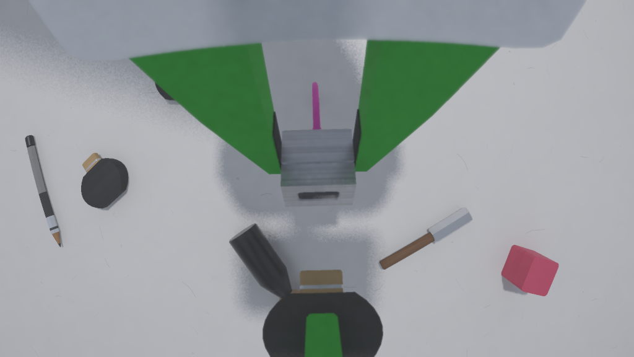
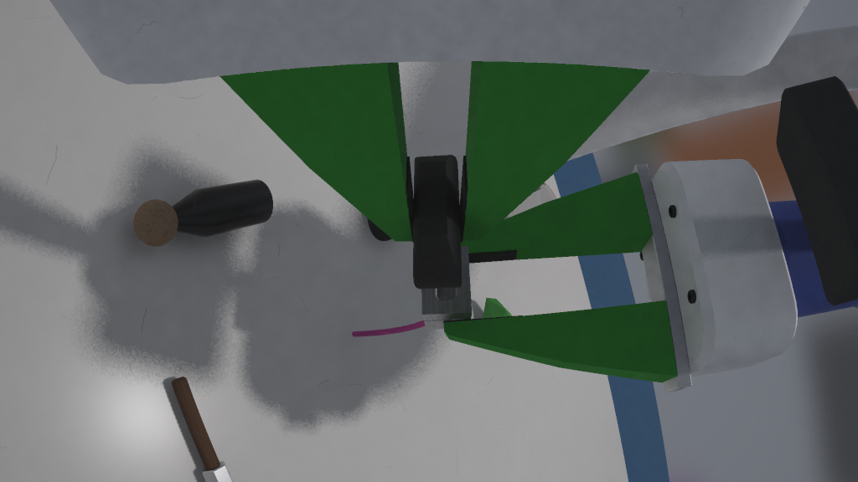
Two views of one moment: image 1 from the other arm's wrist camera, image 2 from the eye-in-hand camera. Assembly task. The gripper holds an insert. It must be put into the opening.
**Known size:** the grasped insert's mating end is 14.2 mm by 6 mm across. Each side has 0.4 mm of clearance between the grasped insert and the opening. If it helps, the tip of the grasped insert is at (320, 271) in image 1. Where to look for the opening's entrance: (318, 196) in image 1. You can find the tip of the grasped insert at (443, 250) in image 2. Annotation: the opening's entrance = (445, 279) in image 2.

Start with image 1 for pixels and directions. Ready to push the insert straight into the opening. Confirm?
No. Swing the insert's tail end 3 degrees towards the camera, pivoting on its leading end. Then guide it straight in.

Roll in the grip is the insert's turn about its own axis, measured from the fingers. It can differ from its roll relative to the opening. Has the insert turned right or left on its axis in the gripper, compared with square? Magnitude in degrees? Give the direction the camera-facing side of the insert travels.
0 degrees
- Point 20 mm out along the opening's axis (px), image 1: (320, 249)
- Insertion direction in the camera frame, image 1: [-0.02, -0.89, 0.46]
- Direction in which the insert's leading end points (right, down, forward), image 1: [-0.02, -0.91, 0.42]
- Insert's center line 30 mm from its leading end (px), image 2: (434, 205)
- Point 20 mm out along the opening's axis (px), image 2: (443, 259)
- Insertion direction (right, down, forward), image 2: [0.06, 0.41, 0.91]
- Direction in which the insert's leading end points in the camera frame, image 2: [0.10, 0.41, 0.91]
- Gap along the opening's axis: 27.8 mm
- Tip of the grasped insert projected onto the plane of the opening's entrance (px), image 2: (445, 279)
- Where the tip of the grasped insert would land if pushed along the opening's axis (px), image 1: (318, 196)
